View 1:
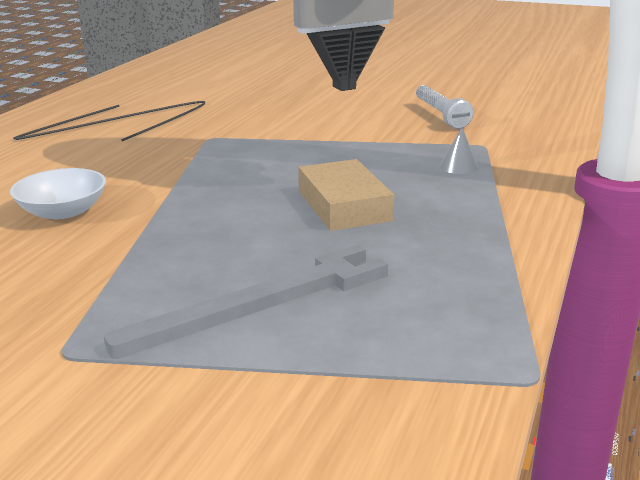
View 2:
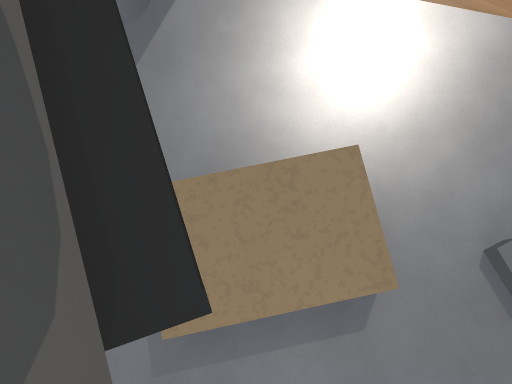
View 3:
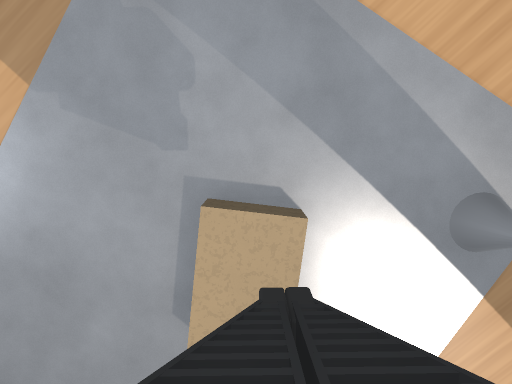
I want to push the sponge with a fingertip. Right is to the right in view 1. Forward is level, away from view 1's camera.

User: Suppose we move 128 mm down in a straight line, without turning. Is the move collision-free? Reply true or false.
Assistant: false
